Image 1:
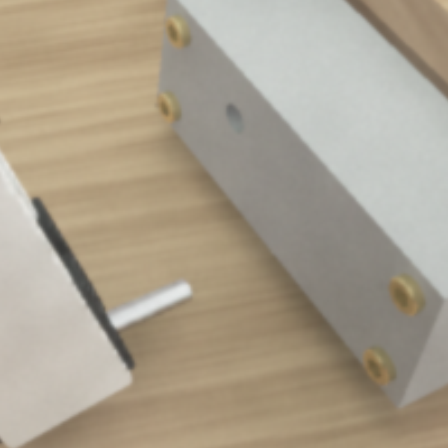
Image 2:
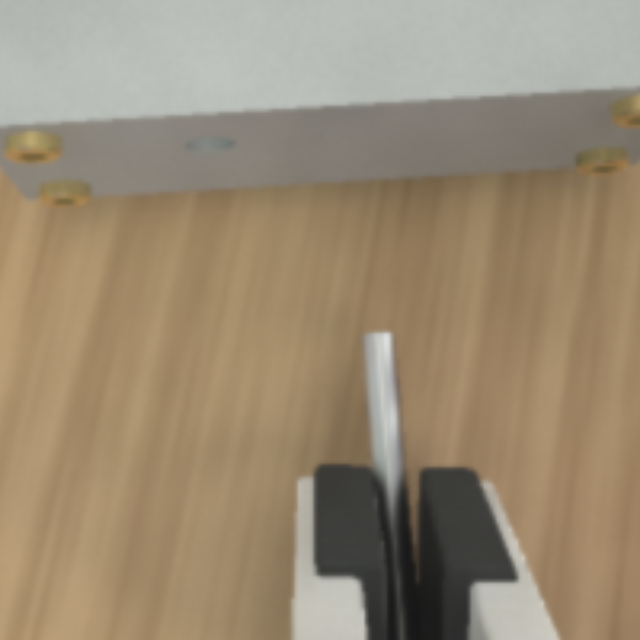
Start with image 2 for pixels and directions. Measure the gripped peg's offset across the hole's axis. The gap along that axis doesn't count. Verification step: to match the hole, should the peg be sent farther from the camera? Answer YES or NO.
NO
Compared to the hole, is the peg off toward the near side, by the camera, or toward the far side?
Toward the far side, 16.5 mm.
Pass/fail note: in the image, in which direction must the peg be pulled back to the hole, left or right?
Left
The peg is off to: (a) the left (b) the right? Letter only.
b
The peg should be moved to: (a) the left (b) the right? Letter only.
a
